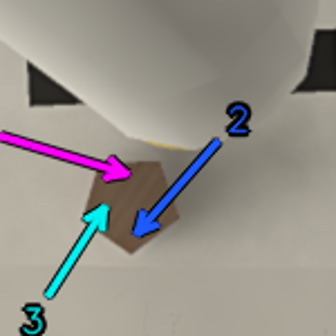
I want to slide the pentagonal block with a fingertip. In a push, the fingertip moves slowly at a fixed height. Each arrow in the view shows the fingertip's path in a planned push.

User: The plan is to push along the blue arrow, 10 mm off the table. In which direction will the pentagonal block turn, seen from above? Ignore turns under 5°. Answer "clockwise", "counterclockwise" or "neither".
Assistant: clockwise
